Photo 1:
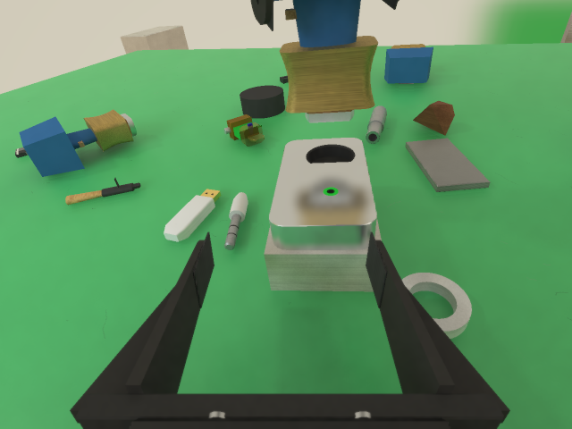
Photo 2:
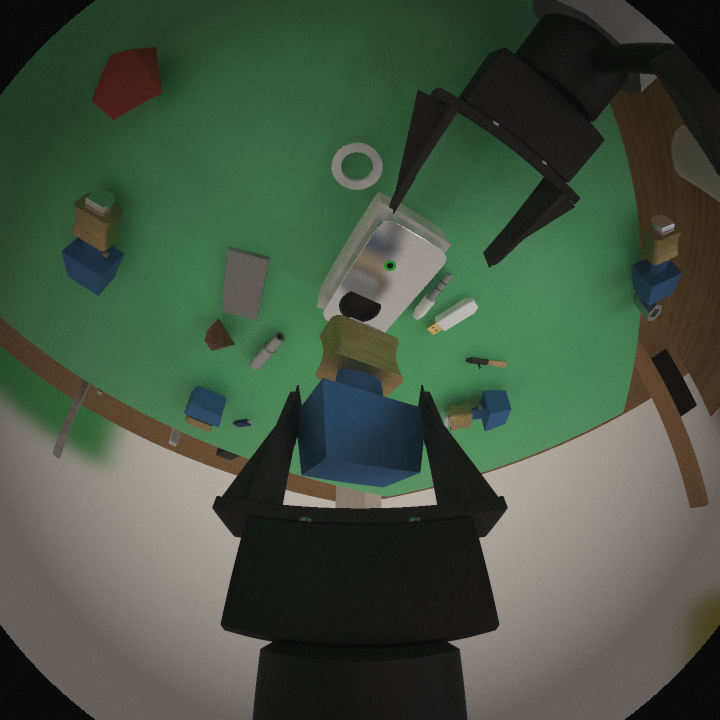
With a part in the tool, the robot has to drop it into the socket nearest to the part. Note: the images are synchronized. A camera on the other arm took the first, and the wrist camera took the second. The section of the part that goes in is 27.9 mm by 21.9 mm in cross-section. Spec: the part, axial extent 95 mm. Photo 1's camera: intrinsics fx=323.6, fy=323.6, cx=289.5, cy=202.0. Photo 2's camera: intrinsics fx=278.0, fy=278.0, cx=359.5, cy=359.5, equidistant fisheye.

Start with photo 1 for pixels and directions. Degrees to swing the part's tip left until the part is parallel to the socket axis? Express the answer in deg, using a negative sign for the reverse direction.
0.1

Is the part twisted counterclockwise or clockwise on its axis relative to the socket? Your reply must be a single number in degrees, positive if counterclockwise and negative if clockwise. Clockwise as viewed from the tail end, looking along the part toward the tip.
0.0
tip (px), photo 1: (329, 116)
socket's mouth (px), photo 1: (330, 155)
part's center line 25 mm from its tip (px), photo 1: (328, 71)
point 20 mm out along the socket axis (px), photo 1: (329, 124)
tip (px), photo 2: (359, 330)
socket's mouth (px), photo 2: (360, 306)
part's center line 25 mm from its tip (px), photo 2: (359, 359)
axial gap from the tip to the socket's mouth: 24.9 mm
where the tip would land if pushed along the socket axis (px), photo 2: (359, 306)
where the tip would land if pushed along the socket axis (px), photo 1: (330, 155)

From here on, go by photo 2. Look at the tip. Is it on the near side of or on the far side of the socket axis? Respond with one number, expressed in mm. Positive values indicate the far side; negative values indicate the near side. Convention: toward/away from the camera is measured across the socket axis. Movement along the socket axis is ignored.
-0.2
